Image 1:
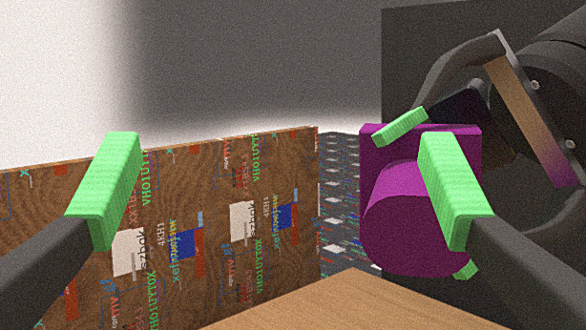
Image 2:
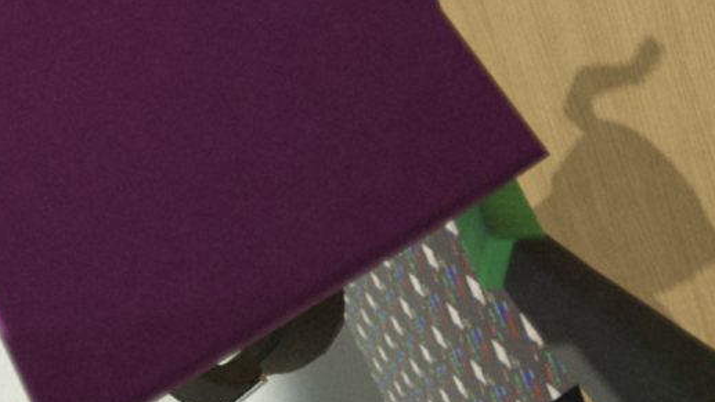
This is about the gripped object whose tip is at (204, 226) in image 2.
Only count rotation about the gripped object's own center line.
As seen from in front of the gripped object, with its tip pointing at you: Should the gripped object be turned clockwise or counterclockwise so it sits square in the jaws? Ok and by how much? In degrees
counterclockwise, 30.2 degrees
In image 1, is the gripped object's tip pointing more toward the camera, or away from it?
toward
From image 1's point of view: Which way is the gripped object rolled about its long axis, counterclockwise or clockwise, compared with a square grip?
clockwise
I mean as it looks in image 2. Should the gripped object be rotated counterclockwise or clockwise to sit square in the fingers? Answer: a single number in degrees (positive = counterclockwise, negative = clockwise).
-30.2
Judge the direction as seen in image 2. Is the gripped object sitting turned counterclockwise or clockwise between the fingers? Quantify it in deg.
counterclockwise, 30.2 degrees
